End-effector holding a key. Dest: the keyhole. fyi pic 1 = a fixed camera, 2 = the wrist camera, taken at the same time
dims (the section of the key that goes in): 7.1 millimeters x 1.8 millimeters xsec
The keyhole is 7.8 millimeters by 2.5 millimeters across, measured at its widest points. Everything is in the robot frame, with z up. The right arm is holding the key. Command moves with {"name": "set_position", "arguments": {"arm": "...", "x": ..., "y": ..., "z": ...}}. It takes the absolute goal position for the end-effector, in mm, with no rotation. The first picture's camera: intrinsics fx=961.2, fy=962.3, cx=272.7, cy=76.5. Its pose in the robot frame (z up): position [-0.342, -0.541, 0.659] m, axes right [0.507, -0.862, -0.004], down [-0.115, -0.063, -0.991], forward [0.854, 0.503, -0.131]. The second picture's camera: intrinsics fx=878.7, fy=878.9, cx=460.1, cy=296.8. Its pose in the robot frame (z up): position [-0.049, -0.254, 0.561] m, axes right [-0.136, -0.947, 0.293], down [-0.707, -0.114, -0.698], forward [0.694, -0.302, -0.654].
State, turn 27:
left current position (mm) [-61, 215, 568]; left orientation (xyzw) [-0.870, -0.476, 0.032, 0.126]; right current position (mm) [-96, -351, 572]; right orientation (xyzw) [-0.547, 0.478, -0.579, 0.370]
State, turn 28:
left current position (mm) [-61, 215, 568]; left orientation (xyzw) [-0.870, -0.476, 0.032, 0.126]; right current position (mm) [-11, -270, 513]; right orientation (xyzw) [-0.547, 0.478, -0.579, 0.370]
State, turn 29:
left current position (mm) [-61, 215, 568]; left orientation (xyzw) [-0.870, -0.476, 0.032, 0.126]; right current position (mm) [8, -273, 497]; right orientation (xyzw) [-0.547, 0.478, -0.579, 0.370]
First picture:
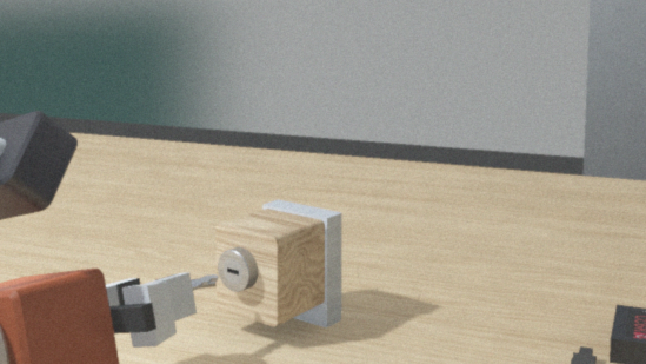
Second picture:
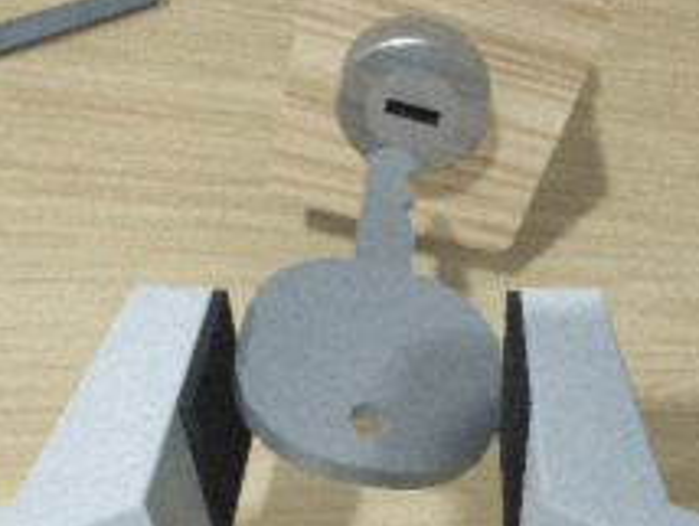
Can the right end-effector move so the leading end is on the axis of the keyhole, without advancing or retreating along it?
{"name": "set_position", "arguments": {"arm": "right", "x": 8, "y": -275, "z": 497}}
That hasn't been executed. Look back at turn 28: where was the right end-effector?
[-11, -270, 513]
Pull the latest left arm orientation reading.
[-0.870, -0.476, 0.032, 0.126]
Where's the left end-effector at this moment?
[-61, 215, 568]
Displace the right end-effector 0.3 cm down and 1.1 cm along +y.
{"name": "set_position", "arguments": {"arm": "right", "x": 8, "y": -262, "z": 494}}
